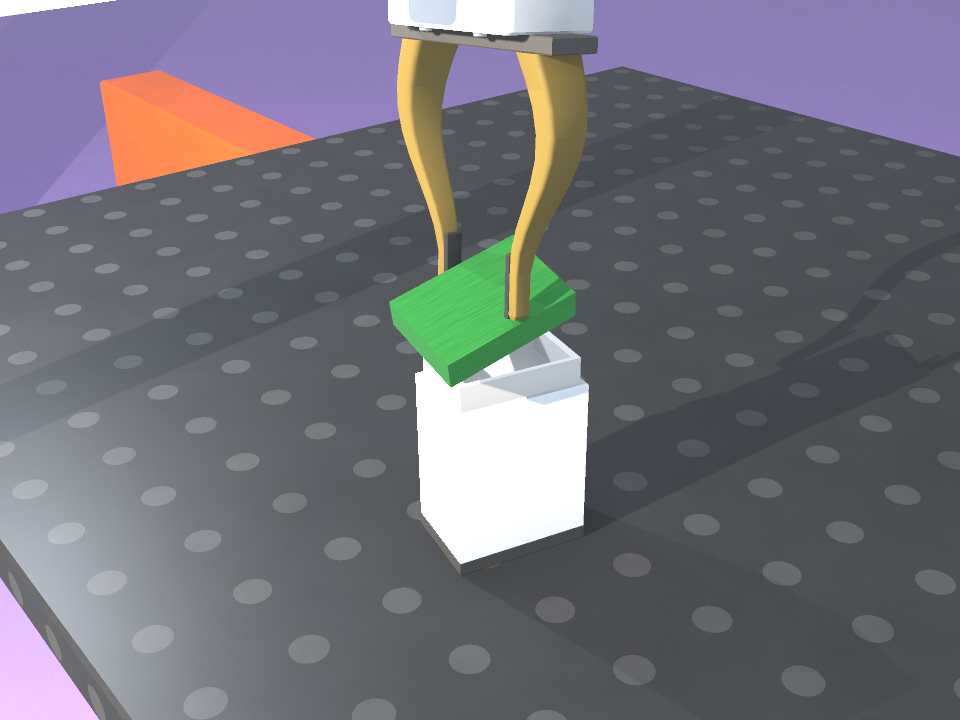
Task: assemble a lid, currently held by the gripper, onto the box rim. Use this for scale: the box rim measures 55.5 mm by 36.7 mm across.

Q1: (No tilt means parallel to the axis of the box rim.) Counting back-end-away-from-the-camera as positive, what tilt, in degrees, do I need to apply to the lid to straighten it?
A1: 21.3 degrees
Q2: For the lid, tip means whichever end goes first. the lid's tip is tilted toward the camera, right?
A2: no
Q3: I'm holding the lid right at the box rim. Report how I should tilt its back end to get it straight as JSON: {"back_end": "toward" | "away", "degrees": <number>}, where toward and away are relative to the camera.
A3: {"back_end": "away", "degrees": 21.3}
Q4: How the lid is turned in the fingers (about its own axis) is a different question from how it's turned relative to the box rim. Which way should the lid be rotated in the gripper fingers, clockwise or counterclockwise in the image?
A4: Counterclockwise
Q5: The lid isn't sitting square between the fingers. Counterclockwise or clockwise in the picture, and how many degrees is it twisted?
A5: Clockwise, 6.8°
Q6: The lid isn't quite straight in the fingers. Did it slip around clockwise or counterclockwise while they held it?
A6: It slipped around clockwise, 6.8 degrees.
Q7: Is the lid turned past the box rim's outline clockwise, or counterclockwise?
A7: counterclockwise
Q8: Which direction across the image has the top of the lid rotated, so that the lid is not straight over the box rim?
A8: Left
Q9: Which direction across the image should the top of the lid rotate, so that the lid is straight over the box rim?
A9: Right
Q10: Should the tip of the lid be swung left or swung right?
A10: It should be swung left.
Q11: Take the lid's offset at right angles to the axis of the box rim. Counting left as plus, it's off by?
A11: 7 mm
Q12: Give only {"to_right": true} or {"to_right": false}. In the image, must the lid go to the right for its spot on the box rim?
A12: {"to_right": true}
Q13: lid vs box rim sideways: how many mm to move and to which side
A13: 7 mm, right
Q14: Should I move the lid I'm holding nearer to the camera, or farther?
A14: I should move it farther.
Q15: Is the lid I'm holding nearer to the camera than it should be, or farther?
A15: It's nearer than it should be.
